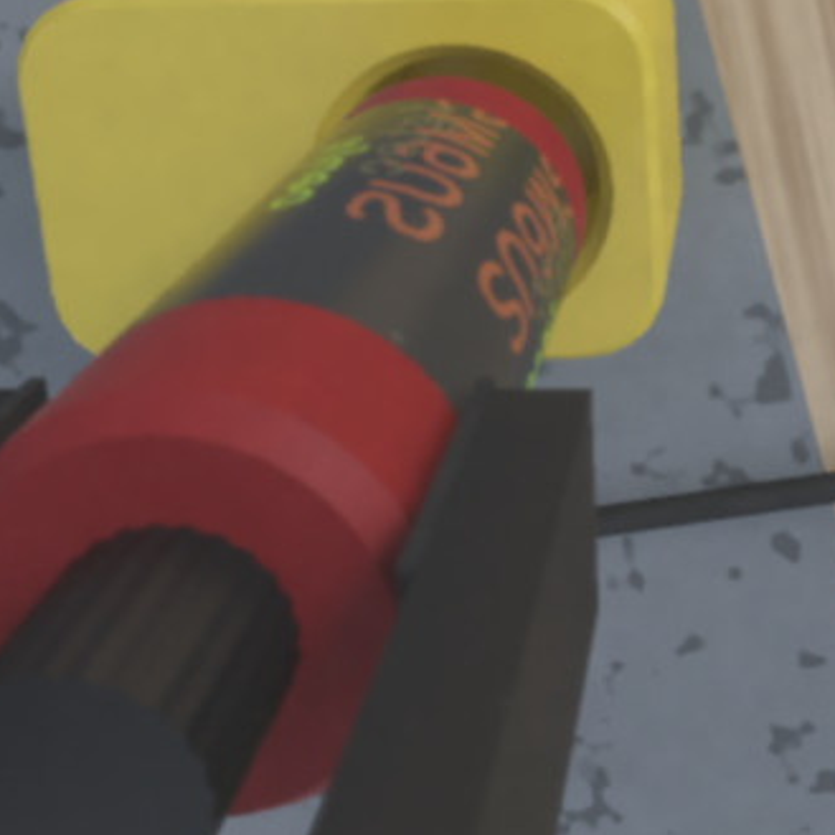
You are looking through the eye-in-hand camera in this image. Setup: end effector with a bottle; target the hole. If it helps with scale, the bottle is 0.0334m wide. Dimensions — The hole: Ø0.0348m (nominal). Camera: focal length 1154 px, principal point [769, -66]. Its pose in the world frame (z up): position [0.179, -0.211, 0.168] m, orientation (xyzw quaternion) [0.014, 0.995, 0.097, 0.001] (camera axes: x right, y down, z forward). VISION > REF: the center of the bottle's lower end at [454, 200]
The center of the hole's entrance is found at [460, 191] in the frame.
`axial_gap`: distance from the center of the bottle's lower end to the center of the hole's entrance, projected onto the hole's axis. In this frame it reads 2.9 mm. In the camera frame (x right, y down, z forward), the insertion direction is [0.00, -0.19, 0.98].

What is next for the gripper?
It's lined up and straight, so slide it straight in.

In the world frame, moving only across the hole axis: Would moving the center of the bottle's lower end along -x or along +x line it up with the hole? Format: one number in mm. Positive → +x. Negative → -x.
0.0

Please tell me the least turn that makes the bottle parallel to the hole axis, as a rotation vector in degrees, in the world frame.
[0, 0, 0]

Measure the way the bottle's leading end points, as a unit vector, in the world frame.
[0.00, 0.00, -1.00]

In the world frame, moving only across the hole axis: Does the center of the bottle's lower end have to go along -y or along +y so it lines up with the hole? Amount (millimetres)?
+y, 0.1 mm

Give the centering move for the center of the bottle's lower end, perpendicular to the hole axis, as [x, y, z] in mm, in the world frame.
[0.0, 0.1, 0.0]

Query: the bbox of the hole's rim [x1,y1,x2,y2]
[323, 60, 597, 316]

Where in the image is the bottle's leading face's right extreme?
[572, 200]

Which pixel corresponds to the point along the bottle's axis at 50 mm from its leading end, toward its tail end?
[289, 456]

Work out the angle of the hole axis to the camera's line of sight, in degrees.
27.6 deg

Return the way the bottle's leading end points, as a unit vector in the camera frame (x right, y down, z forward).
[0.00, -0.19, 0.98]

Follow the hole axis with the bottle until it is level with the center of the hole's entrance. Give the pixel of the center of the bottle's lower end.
[460, 190]

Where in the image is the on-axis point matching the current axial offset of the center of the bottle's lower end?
[454, 200]
